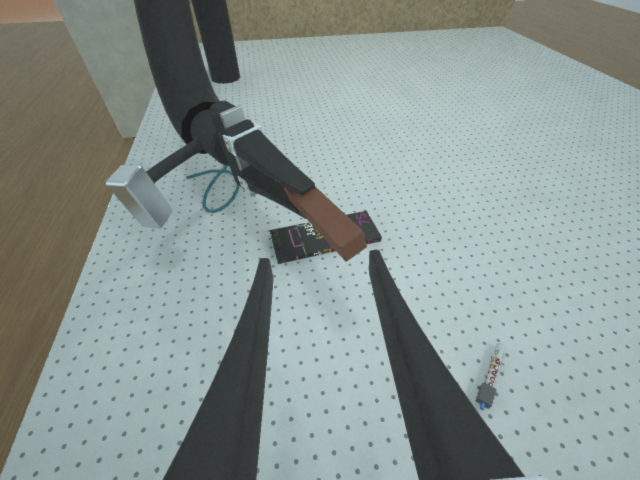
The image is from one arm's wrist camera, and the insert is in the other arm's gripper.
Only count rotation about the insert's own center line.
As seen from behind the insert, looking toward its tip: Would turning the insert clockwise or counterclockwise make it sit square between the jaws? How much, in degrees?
10° counterclockwise
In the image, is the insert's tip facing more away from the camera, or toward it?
Toward
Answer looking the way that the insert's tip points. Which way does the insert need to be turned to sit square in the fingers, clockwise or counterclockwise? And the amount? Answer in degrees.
10° counterclockwise
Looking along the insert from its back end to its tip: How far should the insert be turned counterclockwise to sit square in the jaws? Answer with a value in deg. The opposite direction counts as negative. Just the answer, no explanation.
10
